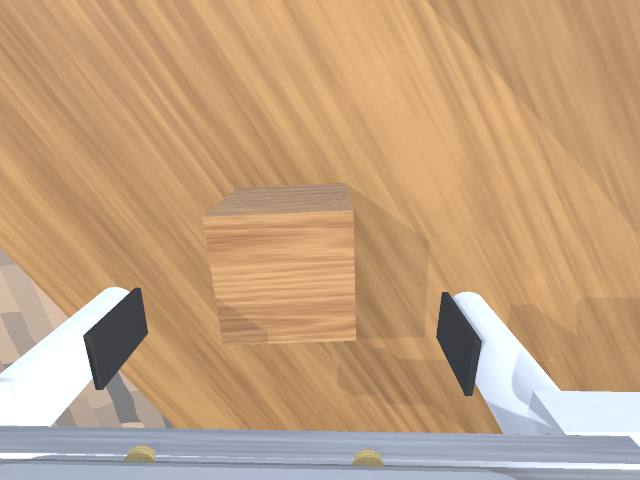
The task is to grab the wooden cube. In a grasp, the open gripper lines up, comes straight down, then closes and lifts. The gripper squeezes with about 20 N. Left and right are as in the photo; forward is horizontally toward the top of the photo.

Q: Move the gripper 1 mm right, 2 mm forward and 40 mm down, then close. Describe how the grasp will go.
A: It's held firmly, and lifts cleanly.

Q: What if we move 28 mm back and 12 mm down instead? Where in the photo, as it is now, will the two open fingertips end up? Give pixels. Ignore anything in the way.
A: (171, 359) and (421, 363)

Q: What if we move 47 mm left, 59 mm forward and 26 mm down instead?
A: (15, 117) and (293, 120)
